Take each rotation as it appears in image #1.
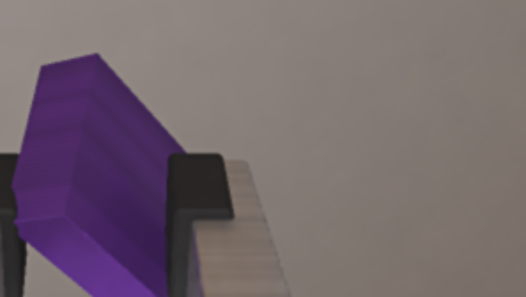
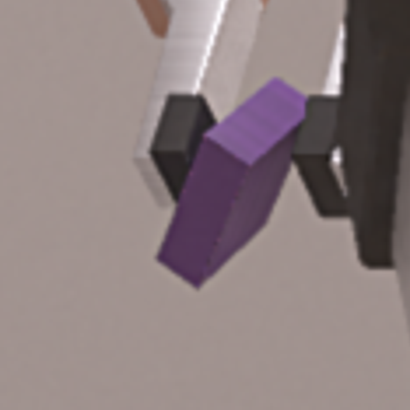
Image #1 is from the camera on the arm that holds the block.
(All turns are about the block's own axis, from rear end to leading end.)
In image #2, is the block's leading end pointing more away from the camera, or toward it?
Toward
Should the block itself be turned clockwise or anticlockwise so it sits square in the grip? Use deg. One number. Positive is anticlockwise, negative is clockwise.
-31
